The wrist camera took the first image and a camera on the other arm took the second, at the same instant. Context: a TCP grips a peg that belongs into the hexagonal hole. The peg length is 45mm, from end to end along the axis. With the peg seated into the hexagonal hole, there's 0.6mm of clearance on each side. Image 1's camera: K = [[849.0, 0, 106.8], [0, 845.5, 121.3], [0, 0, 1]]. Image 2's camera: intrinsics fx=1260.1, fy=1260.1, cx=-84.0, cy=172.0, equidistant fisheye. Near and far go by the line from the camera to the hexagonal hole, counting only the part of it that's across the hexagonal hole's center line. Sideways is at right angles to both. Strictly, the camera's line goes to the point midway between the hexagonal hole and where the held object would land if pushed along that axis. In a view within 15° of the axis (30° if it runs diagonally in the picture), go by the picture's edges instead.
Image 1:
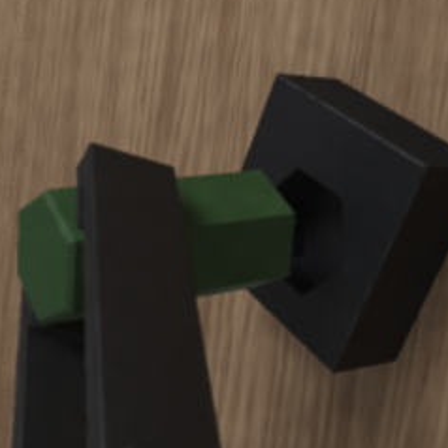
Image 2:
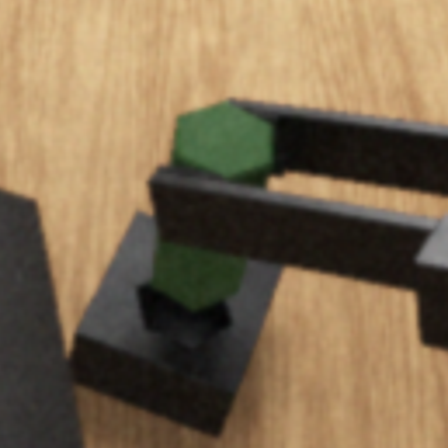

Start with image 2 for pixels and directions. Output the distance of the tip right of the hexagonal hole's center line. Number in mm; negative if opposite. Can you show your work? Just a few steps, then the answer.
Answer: Tip at (195, 271), hexagonal hole at (184, 305)
Gap along the axis ≈ 11.2 mm
Pushed straight in, it lands at (185, 302)
Its miss has a component of 0.7 px right
Scale that way ≈ 4.27 px/mm
Offset = 0.7 / 4.27 = 0.2 mm
So: 0.2

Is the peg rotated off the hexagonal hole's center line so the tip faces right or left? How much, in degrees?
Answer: Right, 2°

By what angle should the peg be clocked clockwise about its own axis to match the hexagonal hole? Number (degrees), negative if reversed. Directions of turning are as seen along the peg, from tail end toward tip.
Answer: -13

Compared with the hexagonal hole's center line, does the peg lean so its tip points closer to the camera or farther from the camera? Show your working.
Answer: Tip at (195, 271)
30 mm back along its center line: (214, 185)
If it were straight, that would be at (222, 177)
The difference has a component of 9.2 px closer to the camera
At about 3.26 px/mm, that's 9.2 / 3.26 = 2.8 mm
Its tail end leans asin(2.8 / 30) = 5° that way, so its tip points farther from the camera
So: Farther
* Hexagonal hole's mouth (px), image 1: (299, 231)
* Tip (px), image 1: (258, 229)
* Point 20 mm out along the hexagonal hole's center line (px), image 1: (220, 235)
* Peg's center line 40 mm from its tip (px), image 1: (66, 255)
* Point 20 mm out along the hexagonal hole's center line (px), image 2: (201, 248)
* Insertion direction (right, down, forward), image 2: [-0.03, 0.71, 0.70]
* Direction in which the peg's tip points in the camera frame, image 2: [0.03, 0.66, 0.75]
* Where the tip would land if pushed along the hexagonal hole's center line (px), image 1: (301, 227)
